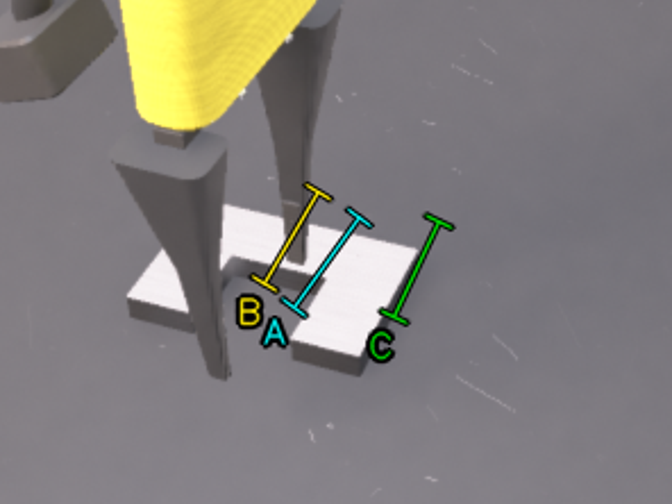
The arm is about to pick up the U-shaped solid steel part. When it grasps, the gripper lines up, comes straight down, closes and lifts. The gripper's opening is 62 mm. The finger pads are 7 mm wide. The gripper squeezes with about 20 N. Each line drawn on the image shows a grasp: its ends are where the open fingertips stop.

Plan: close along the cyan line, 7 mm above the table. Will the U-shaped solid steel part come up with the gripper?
Yes
